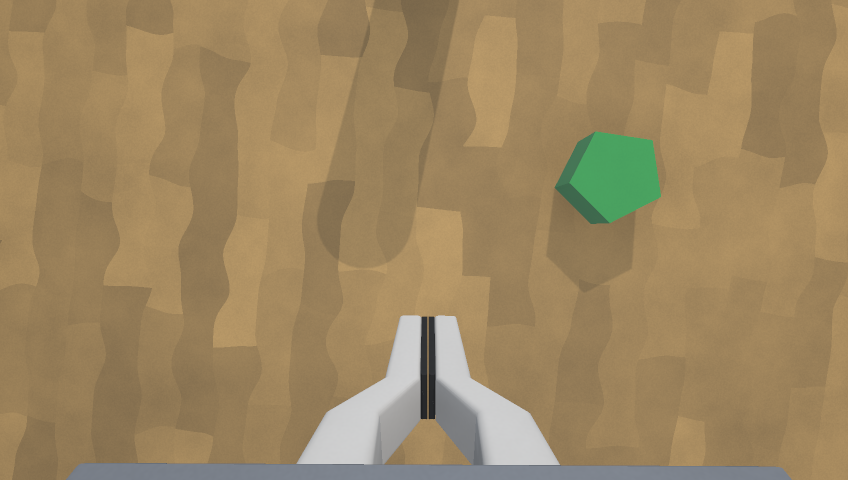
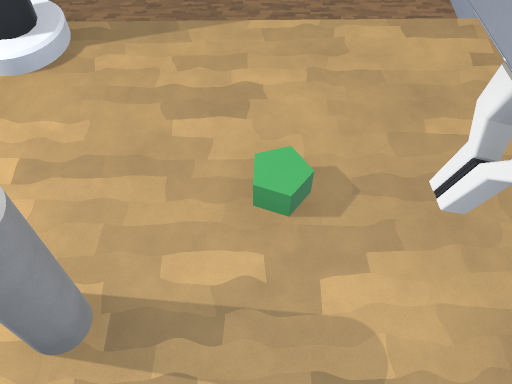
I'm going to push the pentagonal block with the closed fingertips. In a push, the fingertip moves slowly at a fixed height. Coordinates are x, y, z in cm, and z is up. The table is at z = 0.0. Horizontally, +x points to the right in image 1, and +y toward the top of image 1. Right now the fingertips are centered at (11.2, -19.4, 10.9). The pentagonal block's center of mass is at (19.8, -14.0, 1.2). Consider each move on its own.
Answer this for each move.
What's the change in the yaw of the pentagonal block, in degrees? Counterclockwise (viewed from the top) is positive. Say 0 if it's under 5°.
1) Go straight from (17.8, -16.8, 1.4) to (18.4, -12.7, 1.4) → -43
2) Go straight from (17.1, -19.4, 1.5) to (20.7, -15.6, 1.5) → 25
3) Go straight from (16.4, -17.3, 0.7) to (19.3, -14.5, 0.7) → 0
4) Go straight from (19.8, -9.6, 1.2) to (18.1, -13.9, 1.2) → 49
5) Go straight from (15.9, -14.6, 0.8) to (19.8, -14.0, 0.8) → 0
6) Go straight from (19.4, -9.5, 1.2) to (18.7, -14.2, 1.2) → 37
